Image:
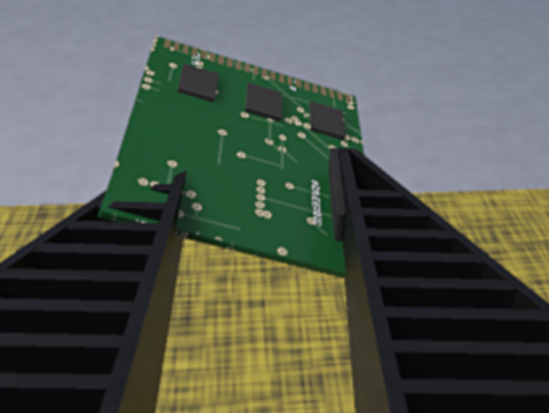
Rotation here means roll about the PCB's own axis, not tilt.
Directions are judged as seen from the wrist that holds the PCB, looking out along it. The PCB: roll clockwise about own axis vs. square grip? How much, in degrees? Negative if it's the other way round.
16.8
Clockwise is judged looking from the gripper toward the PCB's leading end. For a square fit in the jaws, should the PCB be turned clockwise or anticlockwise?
Anticlockwise
